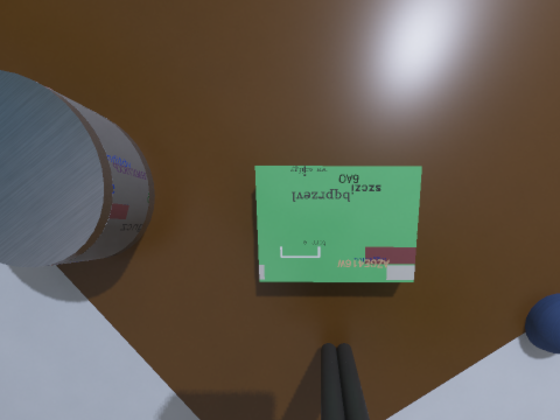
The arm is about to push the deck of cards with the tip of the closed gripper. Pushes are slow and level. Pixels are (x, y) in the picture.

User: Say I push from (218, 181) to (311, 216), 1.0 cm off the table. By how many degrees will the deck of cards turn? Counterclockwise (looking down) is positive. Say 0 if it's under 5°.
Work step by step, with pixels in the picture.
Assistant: In the picture, it goes mostly right.
The center of mass is at (336, 226).
The push's line passes through the center of mass.
Pushing right, through the center of mass, slides it with almost no turn.
Answer: 0
